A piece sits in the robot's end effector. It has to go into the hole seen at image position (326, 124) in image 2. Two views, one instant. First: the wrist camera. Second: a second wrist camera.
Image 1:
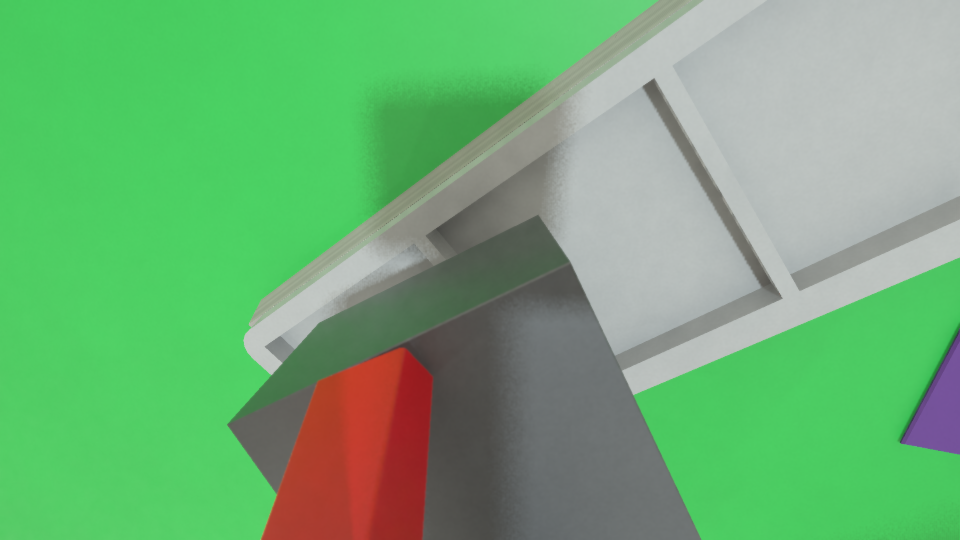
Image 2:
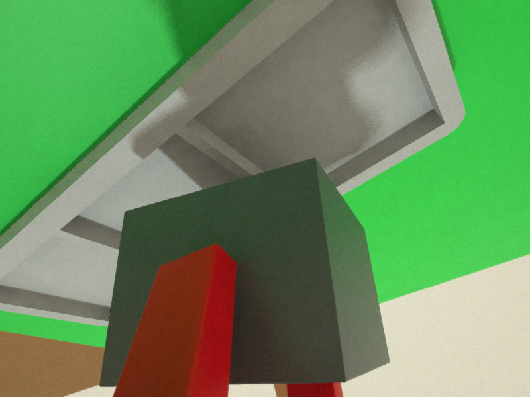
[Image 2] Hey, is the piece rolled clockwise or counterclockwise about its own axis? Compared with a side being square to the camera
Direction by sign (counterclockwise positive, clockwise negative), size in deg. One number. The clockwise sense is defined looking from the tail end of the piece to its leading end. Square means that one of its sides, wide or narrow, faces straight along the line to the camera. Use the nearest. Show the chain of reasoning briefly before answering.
Across its leading end, its midline runs from (187, 236) to (345, 201)
Square to the camera, that would run from (170, 225) to (346, 216)
So it's rolled about 26° counterclockwise
Answer: 26

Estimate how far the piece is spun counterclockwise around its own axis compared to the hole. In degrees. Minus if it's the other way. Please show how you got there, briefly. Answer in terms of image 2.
Across its leading end, its midline runs from (187, 236) to (345, 201)
Matched to the hole, that would run from (197, 240) to (340, 195)
So it's rolled about 10° clockwise
Answer: -10

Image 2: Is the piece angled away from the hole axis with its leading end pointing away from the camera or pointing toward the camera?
toward

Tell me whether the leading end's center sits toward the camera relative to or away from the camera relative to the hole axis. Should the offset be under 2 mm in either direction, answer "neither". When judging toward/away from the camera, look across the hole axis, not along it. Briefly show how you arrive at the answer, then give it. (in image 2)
Image 2: leading end at (259, 220), hole at (326, 124)
Image 1: leading end at (481, 371), hole at (405, 373)
Let g be the gap along the axis, d the offset away from image 2's camera, and s the offset to the right in image 2
s ≈ -26.9 mm
In image 2 it looks 15.9 mm out along the axis: 0.69 g + 0.71 d + 0.15 s = 15.9
In image 1 it looks -6.1 mm out along the axis: 0.7 g - 0.58 d + 0.43 s = -6.1
Solving: g = 17.2 mm, d = 11.3 mm
Answer: away

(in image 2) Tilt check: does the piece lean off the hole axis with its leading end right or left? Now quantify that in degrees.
11 degrees right

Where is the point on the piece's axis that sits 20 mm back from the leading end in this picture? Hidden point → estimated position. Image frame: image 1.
(480, 423)

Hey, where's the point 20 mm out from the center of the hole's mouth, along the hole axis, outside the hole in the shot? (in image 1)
(382, 430)

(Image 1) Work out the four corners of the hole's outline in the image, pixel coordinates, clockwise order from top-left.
(264, 346), (414, 243), (551, 402), (399, 470)

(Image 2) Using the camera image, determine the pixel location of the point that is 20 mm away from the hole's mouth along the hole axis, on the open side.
(350, 174)

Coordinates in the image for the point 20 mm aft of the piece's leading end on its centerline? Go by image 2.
(262, 292)

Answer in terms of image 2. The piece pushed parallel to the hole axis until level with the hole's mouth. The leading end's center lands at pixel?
(250, 177)

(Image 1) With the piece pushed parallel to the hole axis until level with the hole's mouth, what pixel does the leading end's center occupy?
(490, 325)

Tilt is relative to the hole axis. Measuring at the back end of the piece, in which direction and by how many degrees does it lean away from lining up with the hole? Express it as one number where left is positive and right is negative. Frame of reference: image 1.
-3°

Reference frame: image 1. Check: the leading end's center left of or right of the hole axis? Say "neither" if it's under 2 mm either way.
right

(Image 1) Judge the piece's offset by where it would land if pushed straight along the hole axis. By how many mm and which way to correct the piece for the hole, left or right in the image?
17.0 mm left
